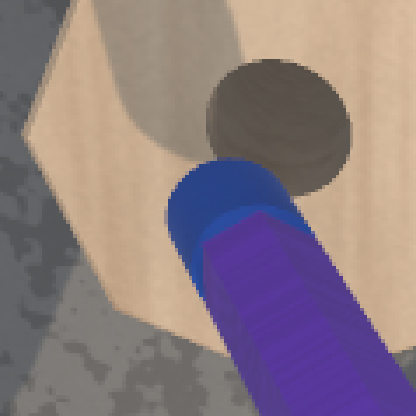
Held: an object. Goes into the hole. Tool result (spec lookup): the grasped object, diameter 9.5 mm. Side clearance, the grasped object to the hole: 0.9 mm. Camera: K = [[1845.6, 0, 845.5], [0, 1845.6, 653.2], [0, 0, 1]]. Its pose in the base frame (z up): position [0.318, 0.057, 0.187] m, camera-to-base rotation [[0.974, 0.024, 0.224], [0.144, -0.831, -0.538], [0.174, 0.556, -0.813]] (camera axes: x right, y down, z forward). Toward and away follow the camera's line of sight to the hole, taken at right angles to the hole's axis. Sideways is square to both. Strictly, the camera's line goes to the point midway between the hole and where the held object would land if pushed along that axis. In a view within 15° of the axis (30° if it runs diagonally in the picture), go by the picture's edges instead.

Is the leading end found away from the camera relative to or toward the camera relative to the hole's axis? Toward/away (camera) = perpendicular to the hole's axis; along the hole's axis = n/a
Away
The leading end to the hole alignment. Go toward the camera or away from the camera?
Toward
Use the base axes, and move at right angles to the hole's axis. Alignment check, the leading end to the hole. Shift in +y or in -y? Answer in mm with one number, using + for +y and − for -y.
4.5
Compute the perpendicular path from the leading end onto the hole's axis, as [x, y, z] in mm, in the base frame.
[3.5, 4.5, 0.0]
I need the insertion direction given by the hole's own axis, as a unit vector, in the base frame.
[0.00, 0.00, -1.00]
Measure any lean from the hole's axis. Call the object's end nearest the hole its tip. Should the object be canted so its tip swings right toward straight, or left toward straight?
Right
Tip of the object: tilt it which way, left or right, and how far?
18° to the right
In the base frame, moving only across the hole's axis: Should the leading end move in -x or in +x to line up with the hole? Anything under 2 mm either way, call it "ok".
+x
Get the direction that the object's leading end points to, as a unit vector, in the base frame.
[-0.30, 0.03, -0.95]
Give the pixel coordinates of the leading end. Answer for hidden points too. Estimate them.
(227, 212)
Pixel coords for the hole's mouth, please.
(279, 129)
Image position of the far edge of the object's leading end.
(217, 256)
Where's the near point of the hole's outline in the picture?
(296, 63)
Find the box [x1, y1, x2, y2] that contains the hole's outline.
[206, 59, 351, 197]
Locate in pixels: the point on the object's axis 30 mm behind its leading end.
(328, 389)
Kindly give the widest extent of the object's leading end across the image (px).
99 px
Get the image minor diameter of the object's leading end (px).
91 px
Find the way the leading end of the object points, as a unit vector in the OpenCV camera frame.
[-0.46, -0.56, 0.69]
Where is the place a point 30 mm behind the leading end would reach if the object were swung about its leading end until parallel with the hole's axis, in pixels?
(181, 379)
